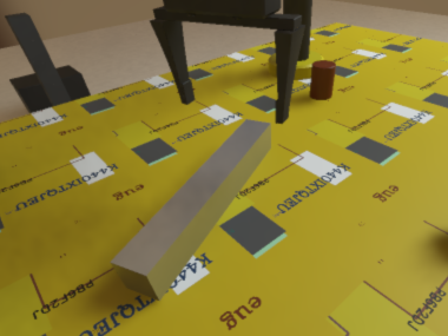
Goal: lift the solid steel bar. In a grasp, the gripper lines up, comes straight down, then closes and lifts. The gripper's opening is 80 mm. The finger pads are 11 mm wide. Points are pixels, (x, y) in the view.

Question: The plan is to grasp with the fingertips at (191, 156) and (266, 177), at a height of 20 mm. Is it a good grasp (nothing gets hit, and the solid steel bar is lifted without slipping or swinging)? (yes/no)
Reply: no
